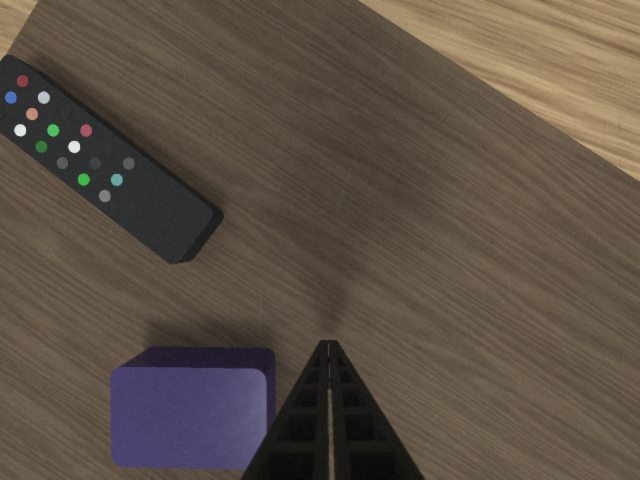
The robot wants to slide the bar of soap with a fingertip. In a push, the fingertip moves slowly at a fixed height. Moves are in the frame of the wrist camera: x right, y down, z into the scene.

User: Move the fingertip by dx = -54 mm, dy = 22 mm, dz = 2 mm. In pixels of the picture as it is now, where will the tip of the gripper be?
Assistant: (239, 384)

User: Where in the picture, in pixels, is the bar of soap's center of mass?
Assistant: (199, 402)

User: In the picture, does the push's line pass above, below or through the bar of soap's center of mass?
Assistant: Through it

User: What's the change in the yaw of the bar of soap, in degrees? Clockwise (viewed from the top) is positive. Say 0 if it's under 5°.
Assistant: 0

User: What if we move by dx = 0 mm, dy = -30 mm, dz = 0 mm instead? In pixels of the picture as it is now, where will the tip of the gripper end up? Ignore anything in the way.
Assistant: (328, 299)

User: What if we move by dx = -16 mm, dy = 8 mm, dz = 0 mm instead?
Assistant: (301, 362)

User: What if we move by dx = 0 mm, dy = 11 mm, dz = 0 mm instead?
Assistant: (328, 366)
